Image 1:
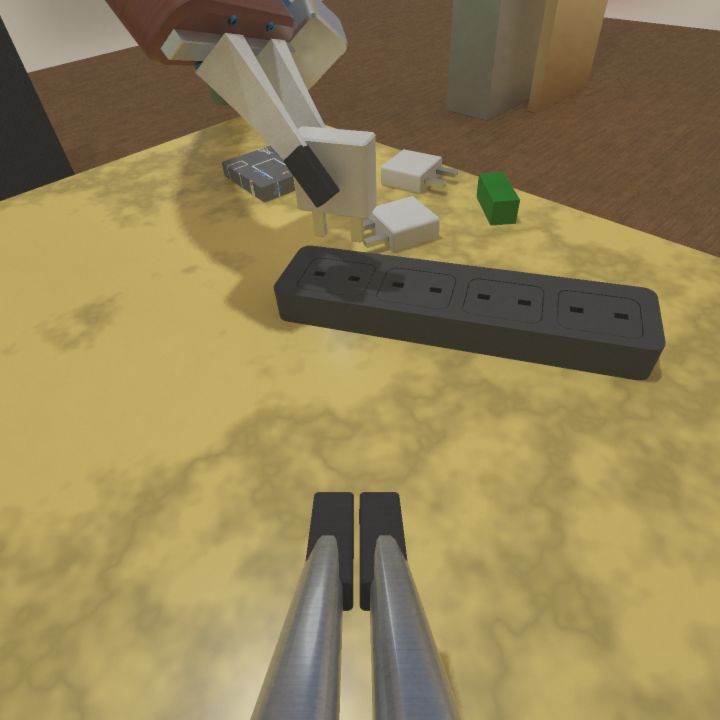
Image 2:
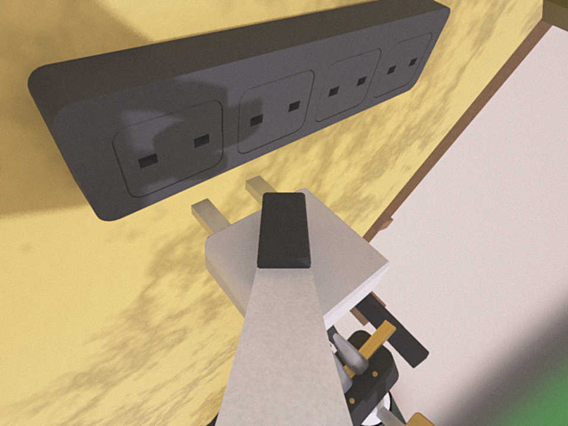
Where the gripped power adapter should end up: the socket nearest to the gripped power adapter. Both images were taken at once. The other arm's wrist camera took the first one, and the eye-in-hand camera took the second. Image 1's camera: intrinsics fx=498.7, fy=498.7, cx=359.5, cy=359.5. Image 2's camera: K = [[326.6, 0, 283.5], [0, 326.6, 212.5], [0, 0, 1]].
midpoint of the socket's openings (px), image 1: [336, 276]
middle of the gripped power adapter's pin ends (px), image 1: [339, 238]
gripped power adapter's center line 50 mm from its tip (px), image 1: [332, 146]
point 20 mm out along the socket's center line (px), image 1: [333, 247]
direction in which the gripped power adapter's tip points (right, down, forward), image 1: [0.04, 0.73, 0.68]
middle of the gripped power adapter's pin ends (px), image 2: [226, 192]
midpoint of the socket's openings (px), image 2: [176, 150]
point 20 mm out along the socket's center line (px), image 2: [204, 183]
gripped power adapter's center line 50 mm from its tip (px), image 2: [325, 297]
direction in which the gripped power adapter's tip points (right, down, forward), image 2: [-0.65, -0.63, 0.43]
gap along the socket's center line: 27.2 mm
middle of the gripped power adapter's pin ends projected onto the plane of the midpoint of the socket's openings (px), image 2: [186, 148]
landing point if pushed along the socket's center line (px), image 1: [343, 277]

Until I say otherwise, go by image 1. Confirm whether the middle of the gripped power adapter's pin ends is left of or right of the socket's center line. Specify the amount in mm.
right, 3.7 mm

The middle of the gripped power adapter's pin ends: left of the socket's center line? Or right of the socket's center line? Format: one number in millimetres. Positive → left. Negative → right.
-3.7

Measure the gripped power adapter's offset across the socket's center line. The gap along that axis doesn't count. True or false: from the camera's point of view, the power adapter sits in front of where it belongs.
True

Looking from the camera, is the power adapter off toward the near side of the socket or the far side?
Near side

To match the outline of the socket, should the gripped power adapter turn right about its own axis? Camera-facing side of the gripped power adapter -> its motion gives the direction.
yes

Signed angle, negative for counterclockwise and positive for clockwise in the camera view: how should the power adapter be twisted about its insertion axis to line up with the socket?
-3°

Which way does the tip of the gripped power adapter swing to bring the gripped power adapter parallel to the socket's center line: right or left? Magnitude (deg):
right, 1°
